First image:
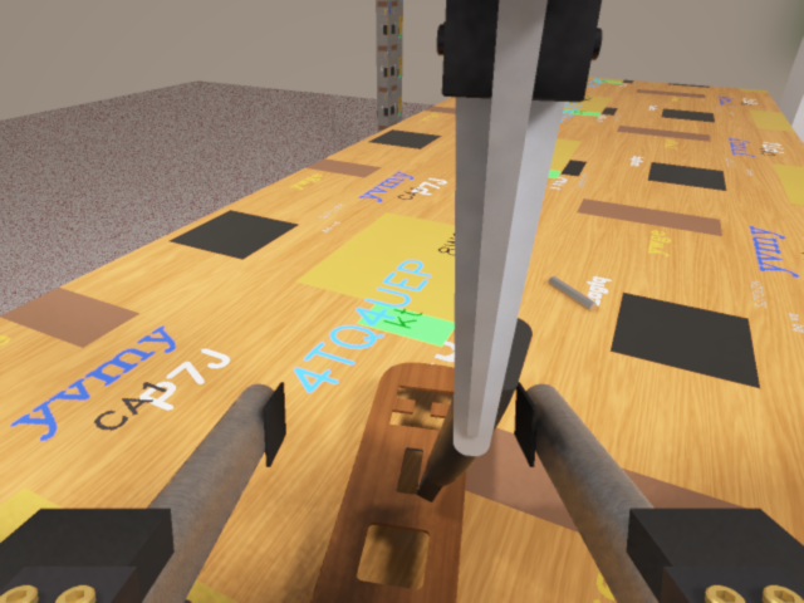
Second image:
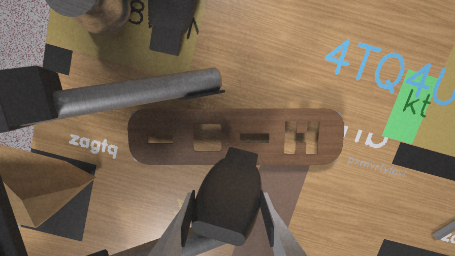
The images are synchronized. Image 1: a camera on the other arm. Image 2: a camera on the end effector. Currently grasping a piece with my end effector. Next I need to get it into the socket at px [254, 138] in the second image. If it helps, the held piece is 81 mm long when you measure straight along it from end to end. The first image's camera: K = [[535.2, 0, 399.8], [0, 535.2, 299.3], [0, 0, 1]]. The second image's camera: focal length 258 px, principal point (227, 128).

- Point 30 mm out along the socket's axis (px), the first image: (412, 417)
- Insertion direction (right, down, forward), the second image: [0.00, -0.19, 0.98]
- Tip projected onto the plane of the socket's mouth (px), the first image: (432, 492)
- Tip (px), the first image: (433, 473)

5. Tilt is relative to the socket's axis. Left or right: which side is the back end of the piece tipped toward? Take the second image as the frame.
Left
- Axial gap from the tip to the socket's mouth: 11.0 mm

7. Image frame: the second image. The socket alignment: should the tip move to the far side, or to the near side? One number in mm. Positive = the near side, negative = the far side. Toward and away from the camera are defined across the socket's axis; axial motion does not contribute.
6.8
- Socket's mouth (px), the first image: (410, 469)

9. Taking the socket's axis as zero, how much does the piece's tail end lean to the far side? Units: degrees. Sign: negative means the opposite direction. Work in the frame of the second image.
10.9

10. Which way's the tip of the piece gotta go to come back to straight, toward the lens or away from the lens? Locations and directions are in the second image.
Away

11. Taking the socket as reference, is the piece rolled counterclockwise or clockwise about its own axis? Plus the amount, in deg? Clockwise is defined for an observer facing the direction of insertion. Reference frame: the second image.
Clockwise, 11.0°

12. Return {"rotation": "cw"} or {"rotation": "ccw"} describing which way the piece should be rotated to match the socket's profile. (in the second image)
{"rotation": "ccw"}

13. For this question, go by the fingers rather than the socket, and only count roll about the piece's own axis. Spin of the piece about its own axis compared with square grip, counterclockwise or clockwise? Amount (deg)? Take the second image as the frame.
Clockwise, 9.2°
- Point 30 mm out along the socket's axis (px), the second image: (258, 147)
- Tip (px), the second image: (243, 153)
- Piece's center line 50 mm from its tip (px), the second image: (230, 194)
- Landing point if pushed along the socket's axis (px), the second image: (242, 150)
